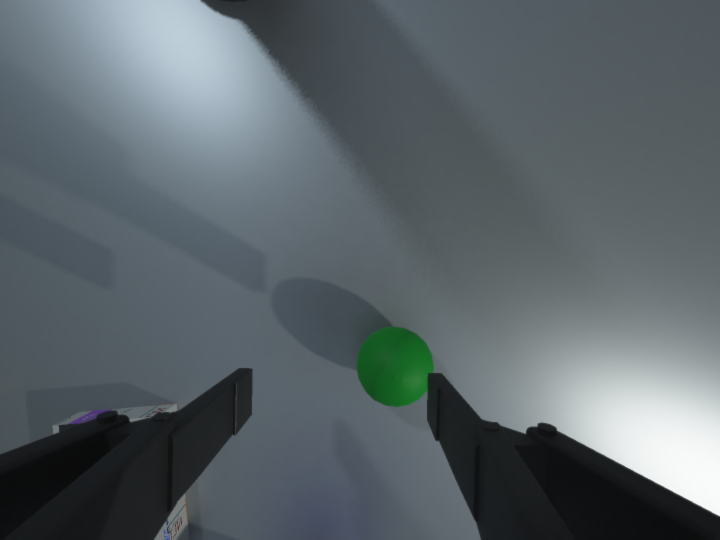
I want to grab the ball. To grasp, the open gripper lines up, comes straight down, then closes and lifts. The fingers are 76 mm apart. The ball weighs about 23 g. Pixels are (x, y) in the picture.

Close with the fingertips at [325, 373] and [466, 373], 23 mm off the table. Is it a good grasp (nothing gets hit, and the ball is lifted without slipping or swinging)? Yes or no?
Yes
